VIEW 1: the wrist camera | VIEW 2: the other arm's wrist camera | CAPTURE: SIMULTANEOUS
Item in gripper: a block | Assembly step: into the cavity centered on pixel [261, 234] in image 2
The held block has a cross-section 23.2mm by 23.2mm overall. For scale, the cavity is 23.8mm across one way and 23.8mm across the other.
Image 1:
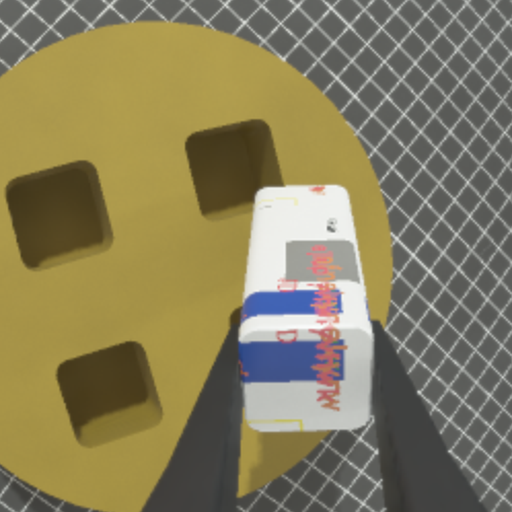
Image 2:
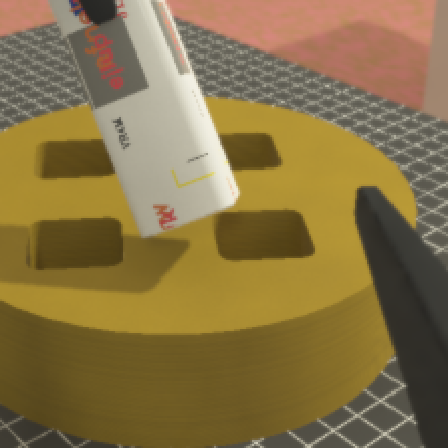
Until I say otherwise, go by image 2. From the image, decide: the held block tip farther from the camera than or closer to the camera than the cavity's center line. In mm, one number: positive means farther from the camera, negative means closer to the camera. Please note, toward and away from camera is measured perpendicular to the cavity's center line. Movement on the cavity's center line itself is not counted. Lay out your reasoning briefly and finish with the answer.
Image 2: tip at (192, 216), cavity at (261, 234)
Image 1: tip at (302, 228), cavity at (235, 169)
Let g be the gap along the axis, d the offset away from image 2's camera, and s the offset to the right in image 2
s ≈ -16.9 mm
In image 2 it looks 3.5 mm out along the axis: 0.86 g + 0.52 d + 0.02 s = 3.5
In image 1 it looks 11.9 mm out along the axis: 0.29 g - 0.94 d + 0.18 s = 11.9
Solving: g = 11.9 mm, d = -12.2 mm
So: -12.2

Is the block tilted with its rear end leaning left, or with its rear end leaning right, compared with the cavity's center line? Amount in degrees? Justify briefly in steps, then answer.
Tip at (192, 216)
30 mm back along its center line: (146, 98)
If it were straight, that would be at (192, 100)
The difference has a component of 49.6 px left
At about 4.34 px/mm, that's 49.6 / 4.34 = 11.4 mm
Its rear end leans asin(11.4 / 30) = 22° that way, so its tip points right
So: Left, 22 degrees

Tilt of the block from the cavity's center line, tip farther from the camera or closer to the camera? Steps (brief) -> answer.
If it were straight, the block would be seen about 60° from end-on
It's seen about 84° from end-on
Its rear end leans 84 - 60 = 24° farther from the camera, so its tip points closer to the camera
So: Closer

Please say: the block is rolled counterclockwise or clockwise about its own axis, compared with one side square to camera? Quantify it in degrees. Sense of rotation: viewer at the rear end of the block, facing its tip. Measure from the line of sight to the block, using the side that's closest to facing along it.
Clockwise, 9 degrees

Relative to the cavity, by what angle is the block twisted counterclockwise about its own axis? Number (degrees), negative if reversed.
-8
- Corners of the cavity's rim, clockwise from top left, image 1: (181, 135), (267, 116), (288, 202), (203, 224)
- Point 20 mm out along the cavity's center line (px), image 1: (259, 162)
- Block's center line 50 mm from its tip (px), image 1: (305, 335)
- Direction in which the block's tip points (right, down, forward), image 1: [-0.02, -0.52, 0.85]
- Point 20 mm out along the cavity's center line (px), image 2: (264, 163)
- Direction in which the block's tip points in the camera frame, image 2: [0.37, 0.93, 0.05]
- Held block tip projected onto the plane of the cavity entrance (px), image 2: (192, 258)
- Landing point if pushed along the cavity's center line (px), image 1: (286, 228)

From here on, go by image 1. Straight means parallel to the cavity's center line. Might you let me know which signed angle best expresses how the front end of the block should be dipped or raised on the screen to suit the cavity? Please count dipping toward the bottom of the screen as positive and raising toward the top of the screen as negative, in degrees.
+22°

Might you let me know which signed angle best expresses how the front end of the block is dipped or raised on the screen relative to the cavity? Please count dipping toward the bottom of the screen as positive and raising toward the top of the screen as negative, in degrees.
-22°
